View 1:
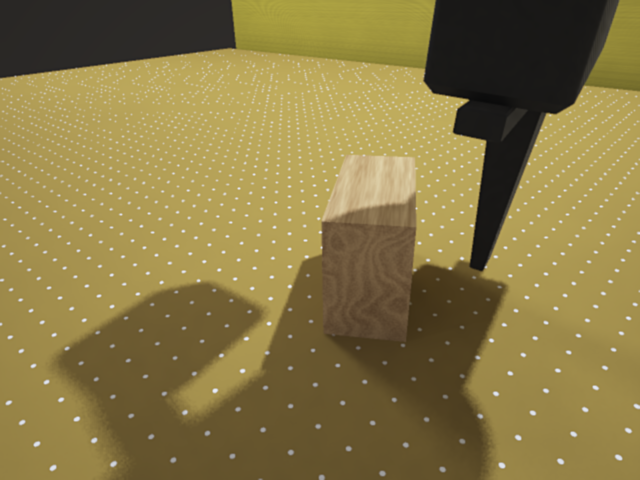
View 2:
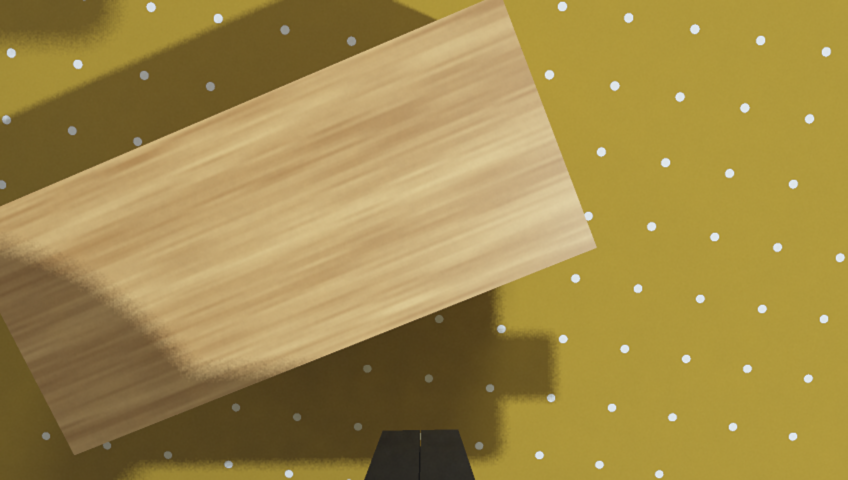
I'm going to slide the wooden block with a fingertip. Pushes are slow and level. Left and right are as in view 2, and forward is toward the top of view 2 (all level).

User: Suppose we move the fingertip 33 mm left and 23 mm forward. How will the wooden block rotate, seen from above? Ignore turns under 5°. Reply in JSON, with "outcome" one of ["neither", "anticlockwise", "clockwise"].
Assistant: {"outcome": "clockwise"}

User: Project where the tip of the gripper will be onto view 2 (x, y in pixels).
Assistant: (201, 299)

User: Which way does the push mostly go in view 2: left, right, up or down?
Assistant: left

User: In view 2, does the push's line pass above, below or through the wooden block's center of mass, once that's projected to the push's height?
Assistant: Below it

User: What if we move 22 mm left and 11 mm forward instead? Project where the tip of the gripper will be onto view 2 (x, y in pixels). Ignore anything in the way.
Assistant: (277, 371)
